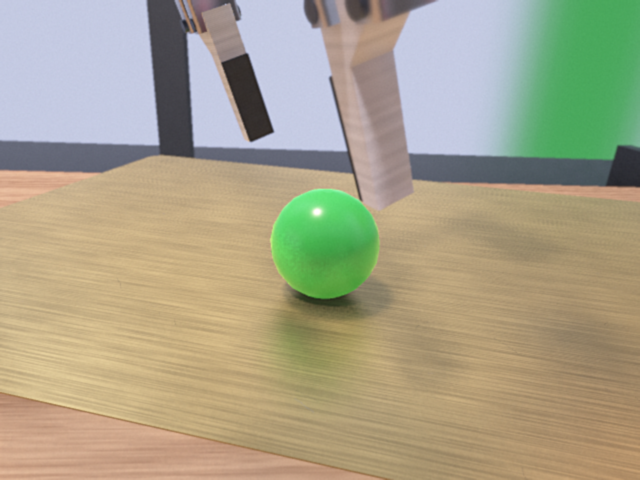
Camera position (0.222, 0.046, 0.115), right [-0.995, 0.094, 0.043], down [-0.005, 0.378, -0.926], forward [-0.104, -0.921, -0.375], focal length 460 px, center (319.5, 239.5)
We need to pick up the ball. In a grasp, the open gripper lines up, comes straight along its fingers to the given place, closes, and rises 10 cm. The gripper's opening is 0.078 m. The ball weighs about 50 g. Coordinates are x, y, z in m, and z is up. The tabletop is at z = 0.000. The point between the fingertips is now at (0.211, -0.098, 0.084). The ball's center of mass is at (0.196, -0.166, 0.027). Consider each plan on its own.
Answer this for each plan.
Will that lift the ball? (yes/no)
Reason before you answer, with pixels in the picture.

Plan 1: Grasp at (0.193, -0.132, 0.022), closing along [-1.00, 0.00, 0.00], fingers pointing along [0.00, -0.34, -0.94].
Open fingertips: (248, 284) and (424, 283)
Their height above the table: 0.022 m
Way in: clear.
Between the pads: nothing. They close 0.003 m to the side of it.
Answer: no

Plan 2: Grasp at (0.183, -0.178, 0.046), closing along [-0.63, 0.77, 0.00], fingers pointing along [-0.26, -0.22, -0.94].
Open fingertips: (298, 184) and (412, 221)
Their height above the table: 0.046 m
Way in: clear.
The fingers overlap it by 0.009 m from their tips.
They meet a corner or a slope.
That's too steep for friction to hold.
Answer: no

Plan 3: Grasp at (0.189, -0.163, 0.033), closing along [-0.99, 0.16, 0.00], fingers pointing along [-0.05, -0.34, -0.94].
Open fingertips: (260, 229) and (418, 239)
Their height above the table: 0.033 m
Way in: clear.
The fingers overlap it by 0.021 m from their tips.
Width at the pads: 0.052 m
Once gripped, the pads press on it about 10° from head-on.
Weight: about 50 g
Center of mass: (325, 243)
The pads can hold that.
Answer: yes
